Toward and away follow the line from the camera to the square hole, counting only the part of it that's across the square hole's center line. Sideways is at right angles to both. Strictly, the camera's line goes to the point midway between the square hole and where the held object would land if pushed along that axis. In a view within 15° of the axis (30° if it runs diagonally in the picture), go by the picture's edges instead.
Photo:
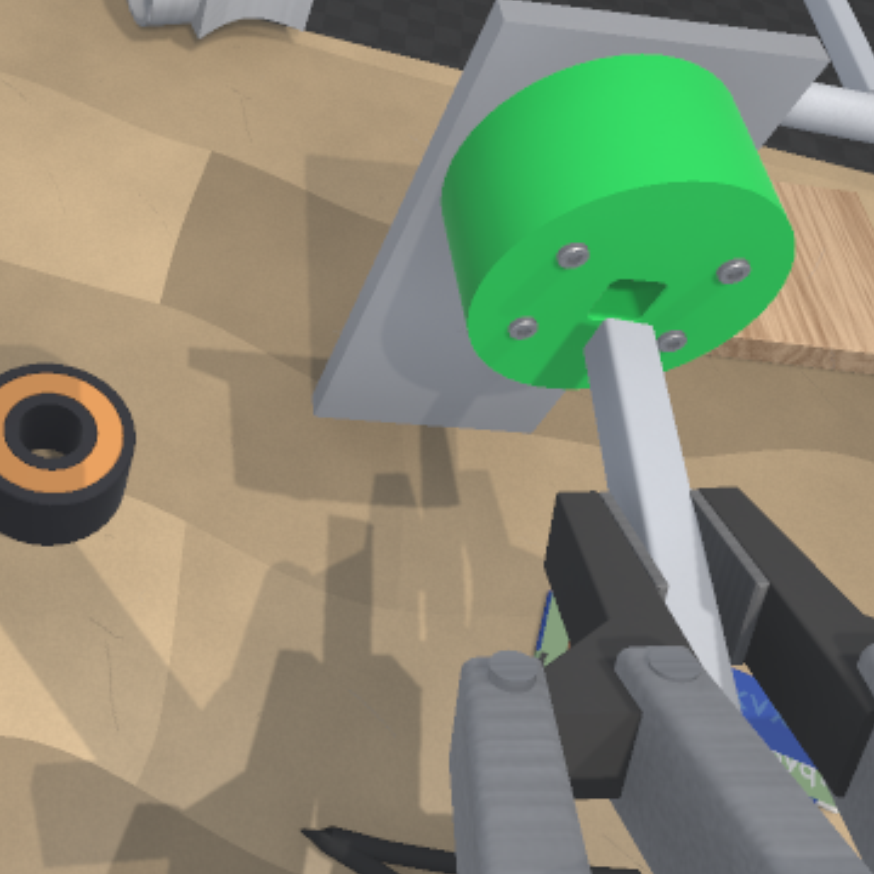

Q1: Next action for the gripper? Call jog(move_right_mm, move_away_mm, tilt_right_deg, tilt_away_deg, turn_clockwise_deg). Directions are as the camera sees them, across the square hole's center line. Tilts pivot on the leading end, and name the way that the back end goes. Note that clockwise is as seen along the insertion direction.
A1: jog(2.6, -0.3, 4, 7, 0)
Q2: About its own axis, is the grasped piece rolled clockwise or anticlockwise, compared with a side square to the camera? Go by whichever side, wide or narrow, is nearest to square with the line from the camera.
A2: Clockwise
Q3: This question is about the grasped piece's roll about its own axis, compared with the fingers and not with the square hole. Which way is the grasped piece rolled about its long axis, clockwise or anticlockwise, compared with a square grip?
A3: Clockwise
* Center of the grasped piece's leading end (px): (617, 338)
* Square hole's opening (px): (627, 301)
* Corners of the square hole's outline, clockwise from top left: (615, 279), (669, 284), (638, 322), (586, 317)
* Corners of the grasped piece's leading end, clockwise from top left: (605, 317), (655, 326), (629, 359), (581, 351)
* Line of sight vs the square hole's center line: 52.9°
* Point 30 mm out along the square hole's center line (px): (685, 478)
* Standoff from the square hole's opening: 5.6 mm
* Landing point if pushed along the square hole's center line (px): (608, 309)
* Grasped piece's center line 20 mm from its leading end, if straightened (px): (654, 456)
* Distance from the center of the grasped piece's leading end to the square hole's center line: 2.6 mm
